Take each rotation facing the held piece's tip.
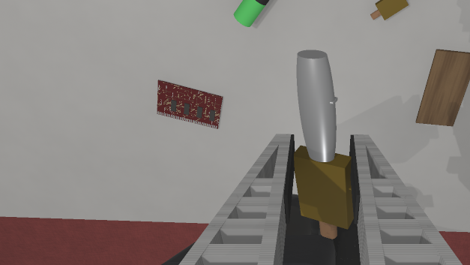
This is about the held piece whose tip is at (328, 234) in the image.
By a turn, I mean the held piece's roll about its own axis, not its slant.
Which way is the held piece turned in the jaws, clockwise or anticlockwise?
Anticlockwise

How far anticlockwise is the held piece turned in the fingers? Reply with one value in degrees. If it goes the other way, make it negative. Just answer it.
25

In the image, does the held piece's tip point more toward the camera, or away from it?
Away
